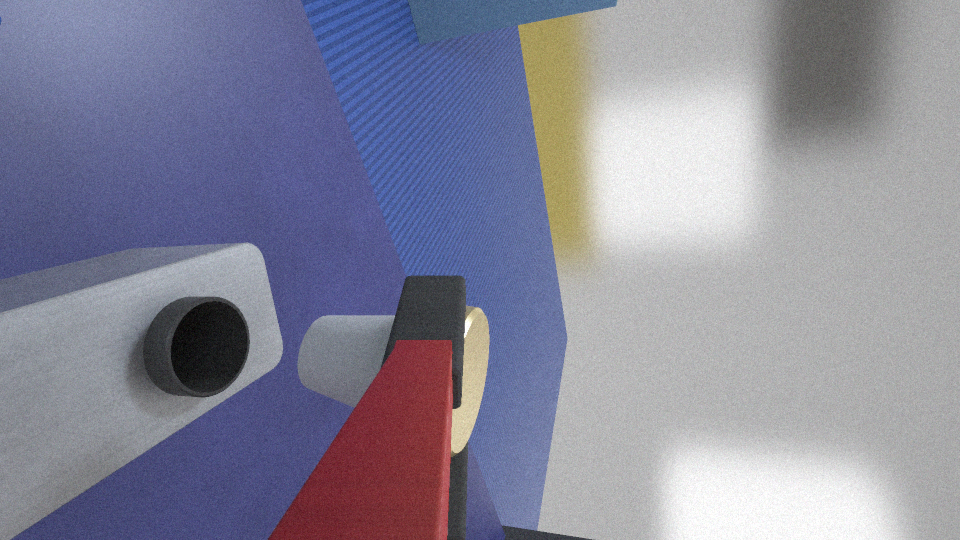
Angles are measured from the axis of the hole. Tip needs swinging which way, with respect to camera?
Away from the camera.
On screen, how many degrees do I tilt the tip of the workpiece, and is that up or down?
8°, down
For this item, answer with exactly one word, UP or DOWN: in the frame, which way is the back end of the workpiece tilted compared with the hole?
DOWN
